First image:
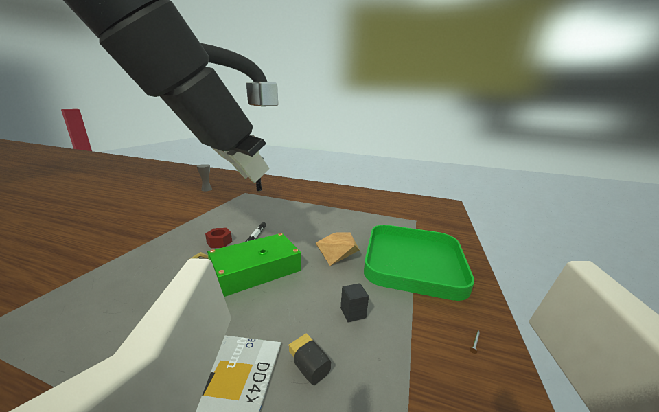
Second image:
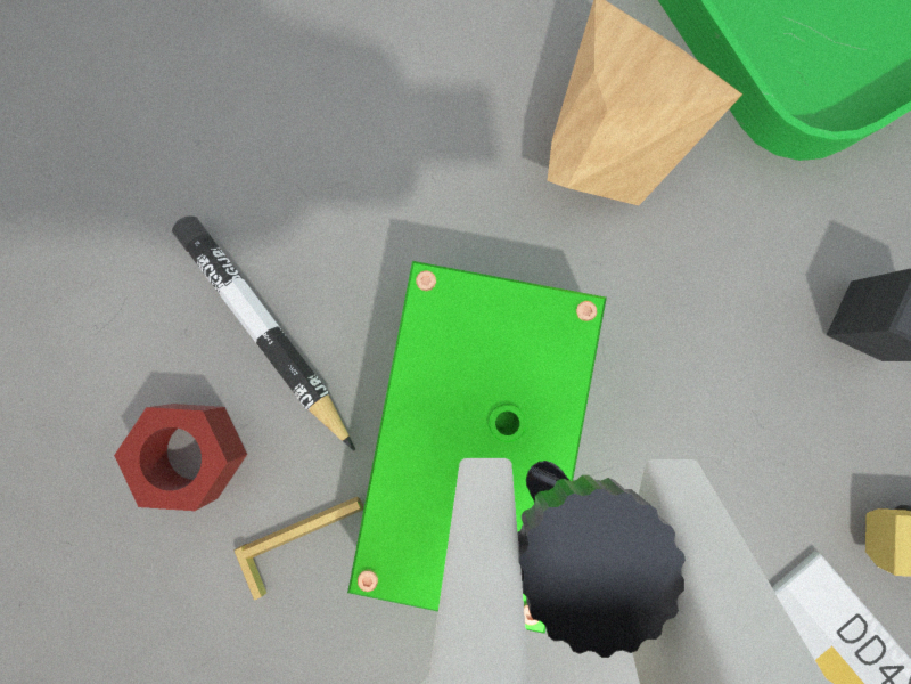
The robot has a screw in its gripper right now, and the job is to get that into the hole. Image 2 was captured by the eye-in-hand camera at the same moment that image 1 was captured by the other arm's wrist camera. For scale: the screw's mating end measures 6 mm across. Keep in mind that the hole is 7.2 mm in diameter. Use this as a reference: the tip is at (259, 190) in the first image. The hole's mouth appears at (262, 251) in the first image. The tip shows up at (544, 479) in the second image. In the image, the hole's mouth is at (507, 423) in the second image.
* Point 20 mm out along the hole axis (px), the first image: (262, 237)
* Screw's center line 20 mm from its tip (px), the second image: (567, 517)
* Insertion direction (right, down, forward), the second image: [0.02, 0.04, 1.00]
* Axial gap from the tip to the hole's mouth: 0.0804 m
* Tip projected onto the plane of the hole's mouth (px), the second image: (508, 423)
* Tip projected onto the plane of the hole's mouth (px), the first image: (262, 251)
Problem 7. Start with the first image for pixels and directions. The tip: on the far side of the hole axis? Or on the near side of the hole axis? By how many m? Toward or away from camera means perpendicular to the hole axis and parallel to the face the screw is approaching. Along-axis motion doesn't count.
0.0001 m to the near side
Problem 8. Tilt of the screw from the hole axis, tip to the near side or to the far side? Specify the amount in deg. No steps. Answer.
0 degrees
